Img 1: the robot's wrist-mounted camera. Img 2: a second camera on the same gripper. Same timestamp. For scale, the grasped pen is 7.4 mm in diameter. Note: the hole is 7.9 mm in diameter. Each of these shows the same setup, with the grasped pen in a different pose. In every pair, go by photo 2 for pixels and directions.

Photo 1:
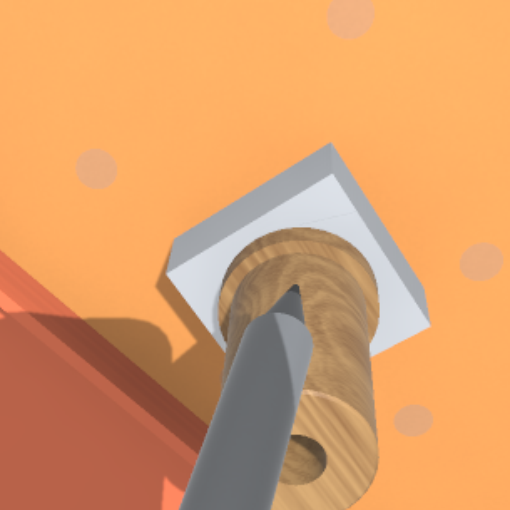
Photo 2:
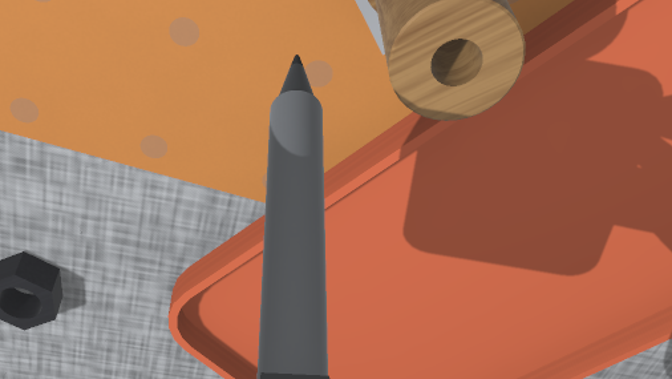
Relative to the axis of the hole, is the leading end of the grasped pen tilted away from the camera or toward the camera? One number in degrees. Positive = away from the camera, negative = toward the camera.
-7

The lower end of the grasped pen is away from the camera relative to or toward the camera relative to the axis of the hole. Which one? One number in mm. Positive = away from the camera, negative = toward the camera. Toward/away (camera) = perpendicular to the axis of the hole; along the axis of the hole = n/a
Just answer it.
-6.7
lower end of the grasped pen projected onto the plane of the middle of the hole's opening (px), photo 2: [297, 56]
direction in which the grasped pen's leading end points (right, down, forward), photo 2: [0.02, -0.76, 0.65]

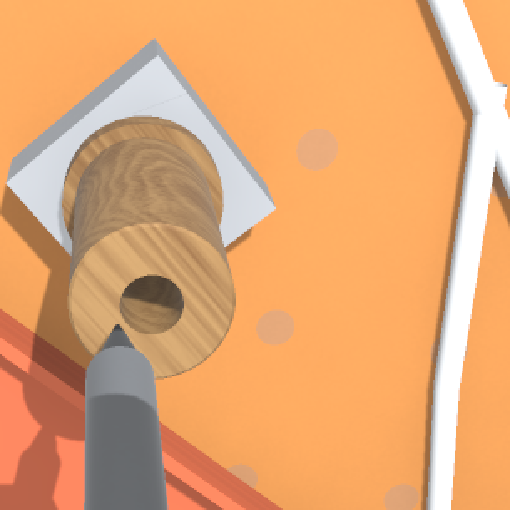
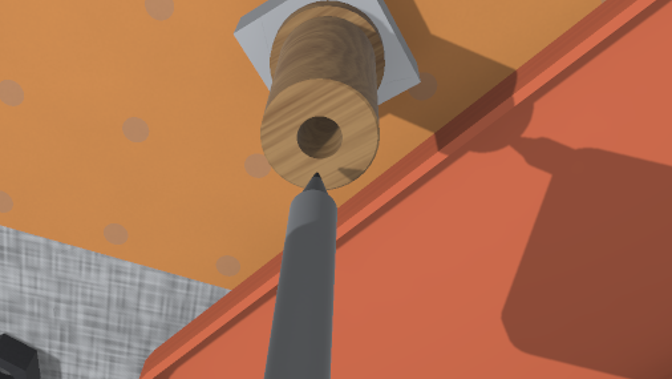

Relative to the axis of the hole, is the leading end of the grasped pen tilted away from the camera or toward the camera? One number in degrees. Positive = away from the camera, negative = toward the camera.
1

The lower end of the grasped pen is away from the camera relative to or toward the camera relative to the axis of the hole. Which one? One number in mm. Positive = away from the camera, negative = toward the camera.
4.3
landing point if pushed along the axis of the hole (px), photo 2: [318, 160]
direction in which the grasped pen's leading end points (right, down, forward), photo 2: [0.08, -0.53, 0.84]

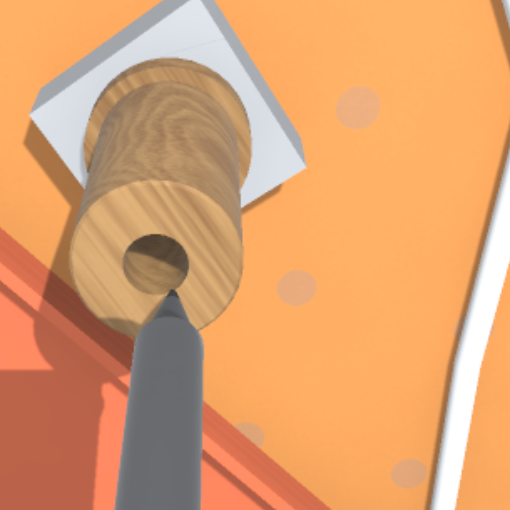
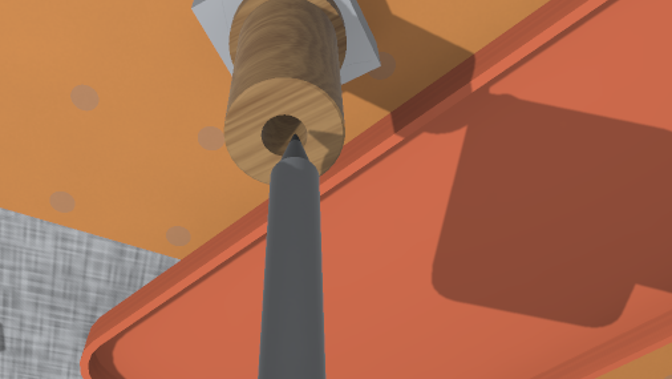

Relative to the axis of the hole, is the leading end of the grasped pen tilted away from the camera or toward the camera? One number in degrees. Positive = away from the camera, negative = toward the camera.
0

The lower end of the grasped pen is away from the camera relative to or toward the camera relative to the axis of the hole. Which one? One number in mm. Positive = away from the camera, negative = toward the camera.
-2.0
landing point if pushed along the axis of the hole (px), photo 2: [295, 125]
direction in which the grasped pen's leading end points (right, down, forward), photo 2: [0.02, -0.62, 0.79]

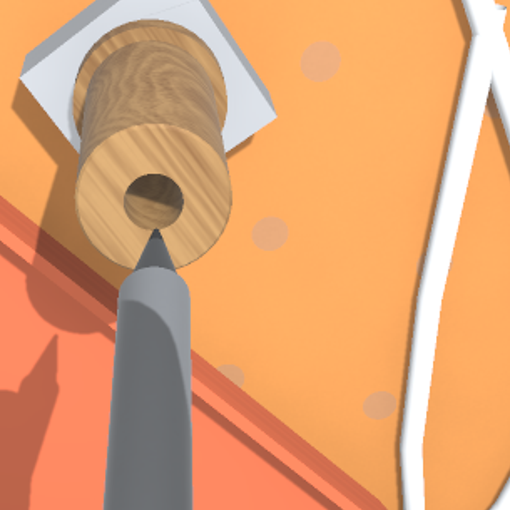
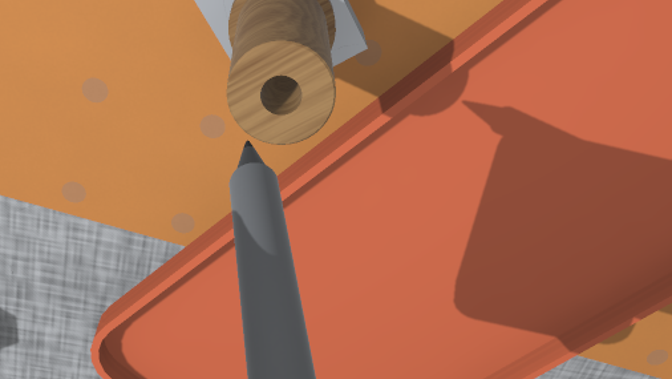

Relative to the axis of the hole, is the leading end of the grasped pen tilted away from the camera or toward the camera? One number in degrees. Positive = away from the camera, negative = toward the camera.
-2

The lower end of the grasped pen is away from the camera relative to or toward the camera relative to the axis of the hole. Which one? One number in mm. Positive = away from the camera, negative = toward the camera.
-0.3
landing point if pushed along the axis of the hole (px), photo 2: [252, 92]
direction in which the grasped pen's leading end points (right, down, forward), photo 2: [-0.10, -0.60, 0.79]

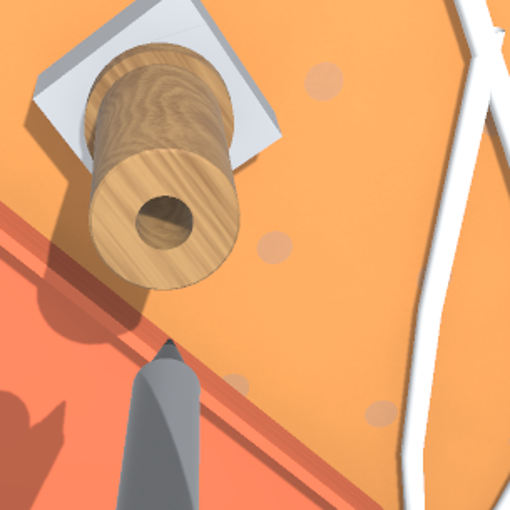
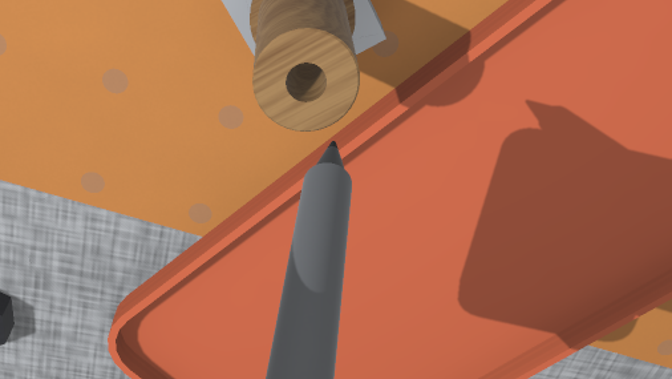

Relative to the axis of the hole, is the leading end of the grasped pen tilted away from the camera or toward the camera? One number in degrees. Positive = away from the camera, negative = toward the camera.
-2

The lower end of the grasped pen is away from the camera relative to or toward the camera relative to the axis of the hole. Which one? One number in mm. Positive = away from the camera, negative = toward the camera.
0.8
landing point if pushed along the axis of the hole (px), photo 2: [326, 84]
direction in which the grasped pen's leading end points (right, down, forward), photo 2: [0.12, -0.60, 0.79]

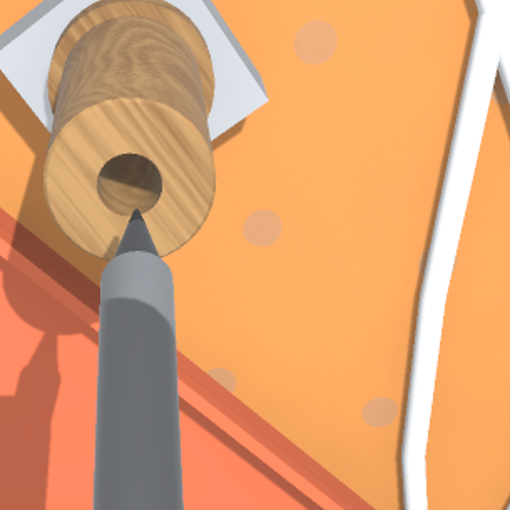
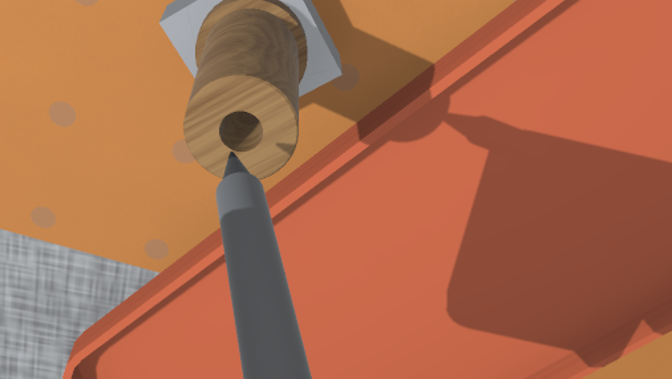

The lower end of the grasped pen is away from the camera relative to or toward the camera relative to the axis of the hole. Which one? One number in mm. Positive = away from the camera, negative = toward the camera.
-0.8
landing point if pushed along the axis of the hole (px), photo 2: [235, 126]
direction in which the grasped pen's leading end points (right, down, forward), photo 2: [-0.14, -0.58, 0.80]
